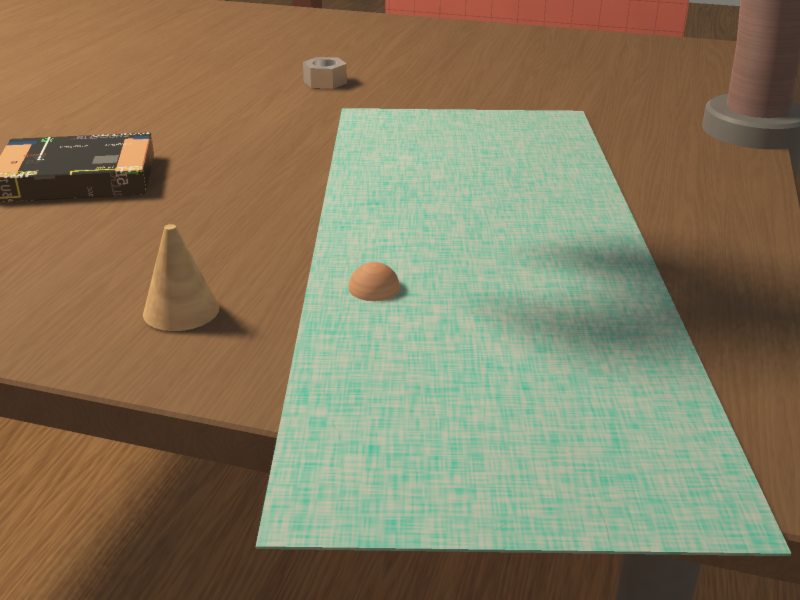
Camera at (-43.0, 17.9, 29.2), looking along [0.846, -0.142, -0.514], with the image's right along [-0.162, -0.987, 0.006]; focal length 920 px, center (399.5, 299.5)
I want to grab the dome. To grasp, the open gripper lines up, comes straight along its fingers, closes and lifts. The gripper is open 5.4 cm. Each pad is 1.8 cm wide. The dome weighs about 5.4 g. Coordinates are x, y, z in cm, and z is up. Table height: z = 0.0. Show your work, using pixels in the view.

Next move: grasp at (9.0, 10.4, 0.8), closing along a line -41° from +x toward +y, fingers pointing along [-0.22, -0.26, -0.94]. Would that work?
Open fingertips: (358, 276) and (402, 242)
Their height above the table: 0.8 cm
Way in: a finger hits the dome at (364, 269).
Answer: No
